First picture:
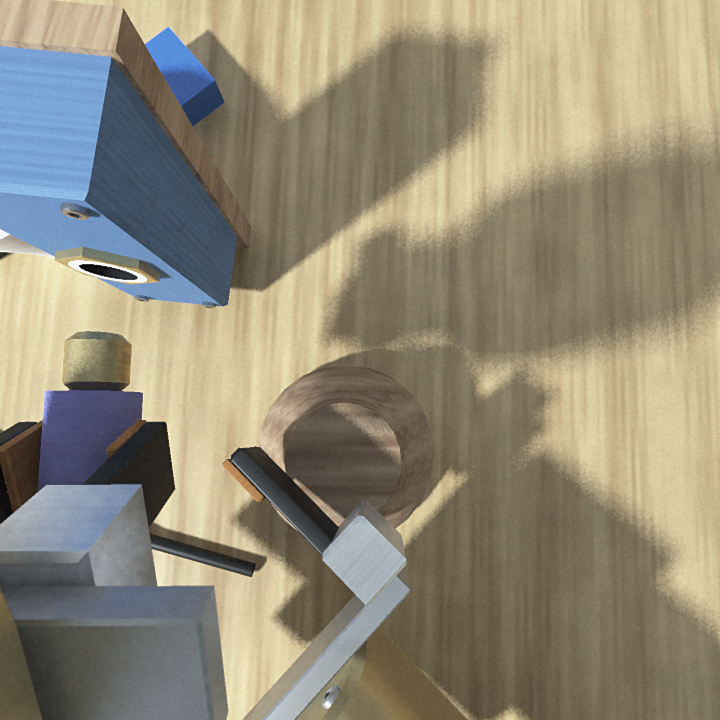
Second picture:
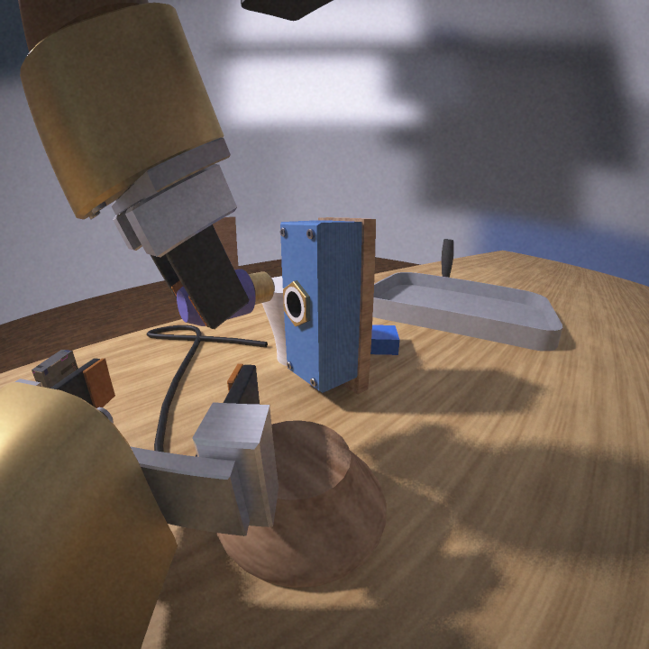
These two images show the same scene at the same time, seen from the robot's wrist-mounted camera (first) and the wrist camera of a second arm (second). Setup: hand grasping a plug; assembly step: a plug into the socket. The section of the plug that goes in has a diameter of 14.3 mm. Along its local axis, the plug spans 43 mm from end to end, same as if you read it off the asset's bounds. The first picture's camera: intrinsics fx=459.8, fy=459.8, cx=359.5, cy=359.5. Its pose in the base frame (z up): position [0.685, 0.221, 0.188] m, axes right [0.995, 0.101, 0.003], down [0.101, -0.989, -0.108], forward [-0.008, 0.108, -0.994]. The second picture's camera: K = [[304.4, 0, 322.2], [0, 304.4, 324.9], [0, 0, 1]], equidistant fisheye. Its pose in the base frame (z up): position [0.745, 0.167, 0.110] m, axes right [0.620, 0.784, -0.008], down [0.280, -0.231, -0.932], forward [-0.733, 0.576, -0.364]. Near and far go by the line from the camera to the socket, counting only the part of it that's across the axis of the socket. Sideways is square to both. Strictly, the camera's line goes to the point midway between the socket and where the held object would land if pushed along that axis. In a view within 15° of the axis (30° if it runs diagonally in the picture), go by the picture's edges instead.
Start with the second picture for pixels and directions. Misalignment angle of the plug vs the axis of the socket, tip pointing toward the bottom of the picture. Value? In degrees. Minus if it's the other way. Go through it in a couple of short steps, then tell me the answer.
Tip at (268,285)
30 mm back along its center line: (211,299)
If it were straight, that would be at (208,297)
The difference has a component of 2.0 px toward the bottom of the picture
At about 2.34 px/mm, that's 2.0 / 2.34 = 0.9 mm
Its rear end leans asin(0.9 / 30) = 2° that way, so its tip points toward the top of the picture
=> -2
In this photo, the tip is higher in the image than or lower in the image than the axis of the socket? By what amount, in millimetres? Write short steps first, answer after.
Tip at (268,285), socket at (293,304)
Gap along the axis ≈ 19.6 mm
Pushed straight in, it lands at (302,279)
Its miss has a component of 22.8 px toward the top of the picture
Scale that way ≈ 1.9 px/mm
Offset = 22.8 / 1.9 = 12.0 mm
=> 12.0 mm higher
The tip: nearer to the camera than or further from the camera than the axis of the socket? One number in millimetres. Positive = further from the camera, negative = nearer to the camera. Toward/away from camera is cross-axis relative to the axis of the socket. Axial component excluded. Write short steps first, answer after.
The second picture: tip at (268,285), socket at (293,304)
The first picture: tip at (99,334), socket at (109,272)
Let g be the gap along the axis, d the offset away from the second picture's camera, and s the offset downward in the second picture
s ≈ -12.0 mm
In the second picture it looks 9.5 mm out along the axis: 0.86 g + 0.51 d + 0.02 s = 9.5
In the first picture it looks 0.2 mm across the axis (right is positive): -0.67 d + 0.74 s = 0.2
Solving: g = 19.4 mm, d = -13.6 mm
=> -13.6
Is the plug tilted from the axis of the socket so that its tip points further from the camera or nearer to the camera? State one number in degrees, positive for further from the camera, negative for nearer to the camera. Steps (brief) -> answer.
Tip at (268,285)
30 mm back along its center line: (211,299)
If it were straight, that would be at (208,297)
The difference has a component of 1.9 px nearer to the camera
At about 0.63 px/mm, that's 1.9 / 0.63 = 3.0 mm
Its rear end leans asin(3.0 / 30) = 6° that way, so its tip points further from the camera
=> 6
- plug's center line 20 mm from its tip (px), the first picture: (94,417)
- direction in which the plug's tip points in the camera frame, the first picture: [0.00, -0.99, 0.11]
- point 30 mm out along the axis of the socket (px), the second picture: (243,316)
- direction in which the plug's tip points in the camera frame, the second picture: [0.72, -0.26, 0.65]
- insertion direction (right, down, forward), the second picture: [0.78, -0.23, 0.58]
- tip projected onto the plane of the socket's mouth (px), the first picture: (112,257)
